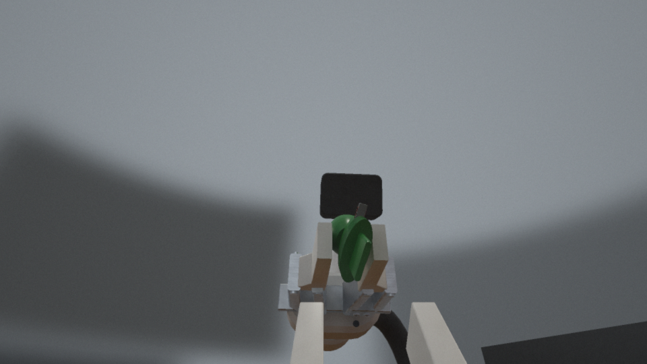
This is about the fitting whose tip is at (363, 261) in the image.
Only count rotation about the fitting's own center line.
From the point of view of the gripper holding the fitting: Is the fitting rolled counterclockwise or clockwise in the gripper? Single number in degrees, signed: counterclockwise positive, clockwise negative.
15.2
